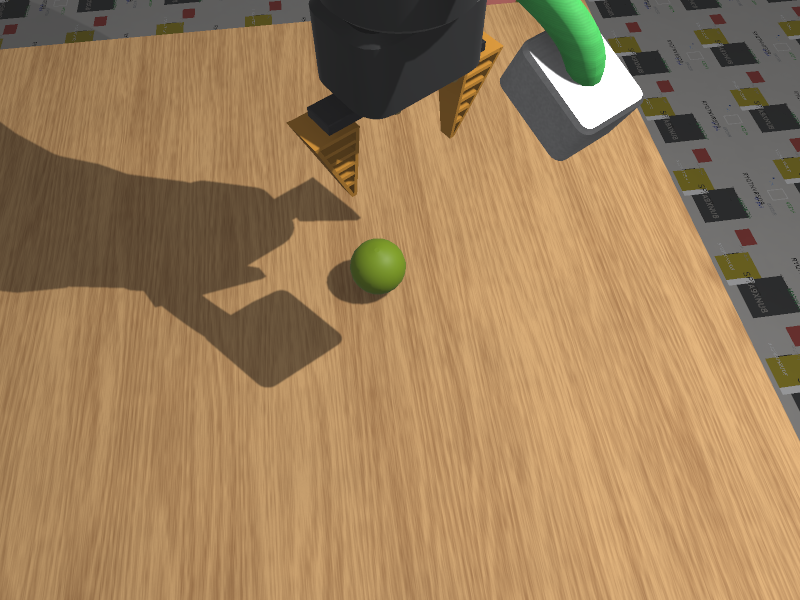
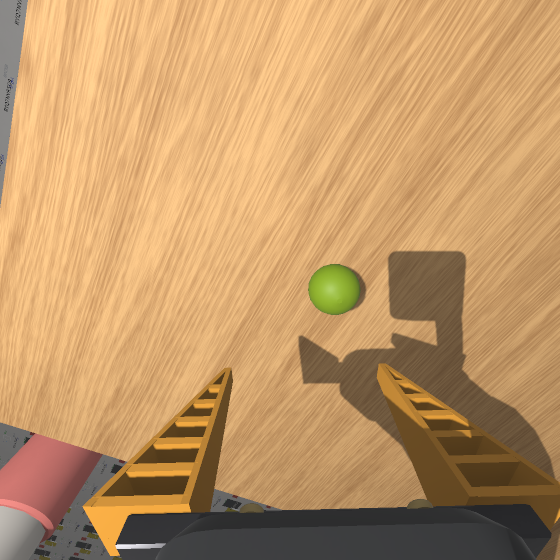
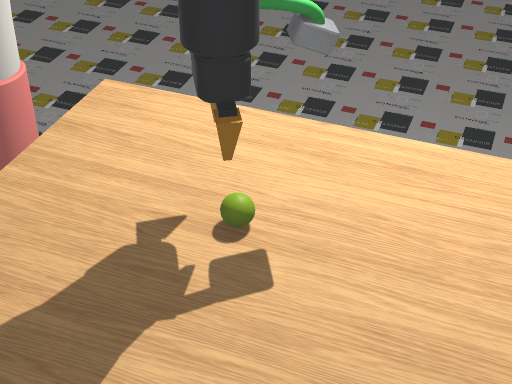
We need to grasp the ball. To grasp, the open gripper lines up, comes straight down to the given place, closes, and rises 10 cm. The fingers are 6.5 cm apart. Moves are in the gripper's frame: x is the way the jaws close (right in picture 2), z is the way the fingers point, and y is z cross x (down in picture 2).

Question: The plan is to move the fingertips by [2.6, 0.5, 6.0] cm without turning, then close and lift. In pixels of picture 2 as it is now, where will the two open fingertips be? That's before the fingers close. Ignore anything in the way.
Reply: [286, 314] and [382, 311]

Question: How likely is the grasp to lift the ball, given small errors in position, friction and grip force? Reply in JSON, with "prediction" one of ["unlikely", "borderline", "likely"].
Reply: {"prediction": "borderline"}

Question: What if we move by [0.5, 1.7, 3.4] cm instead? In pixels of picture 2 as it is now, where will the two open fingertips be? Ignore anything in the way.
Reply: [253, 355] and [362, 352]
